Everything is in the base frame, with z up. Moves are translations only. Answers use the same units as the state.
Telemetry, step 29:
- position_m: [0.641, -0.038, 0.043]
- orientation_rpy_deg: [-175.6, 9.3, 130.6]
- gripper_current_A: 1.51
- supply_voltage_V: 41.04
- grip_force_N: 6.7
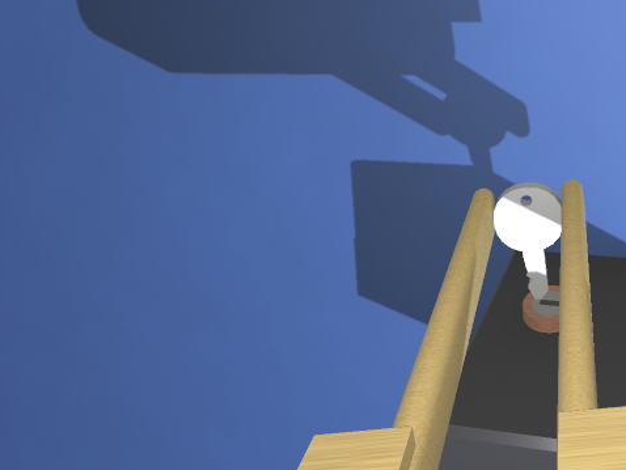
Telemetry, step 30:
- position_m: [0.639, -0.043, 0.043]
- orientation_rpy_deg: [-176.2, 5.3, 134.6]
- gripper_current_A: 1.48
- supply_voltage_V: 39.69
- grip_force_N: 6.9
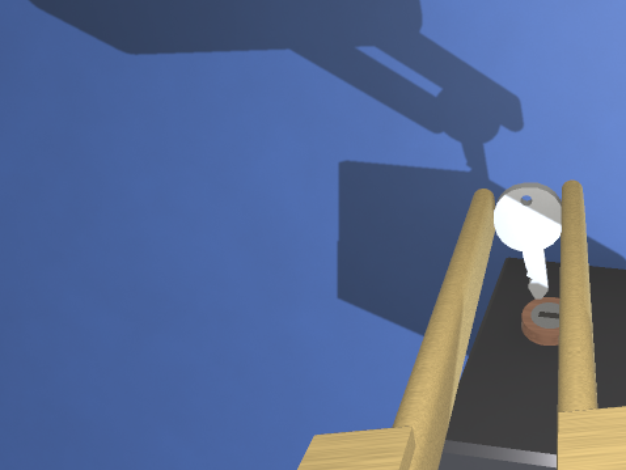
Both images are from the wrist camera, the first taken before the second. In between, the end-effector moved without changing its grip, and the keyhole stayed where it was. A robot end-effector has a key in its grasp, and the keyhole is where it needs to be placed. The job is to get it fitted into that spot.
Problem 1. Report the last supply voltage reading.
39.69 V

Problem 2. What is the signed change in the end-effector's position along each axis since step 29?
[-0.002, -0.005, 0.000]
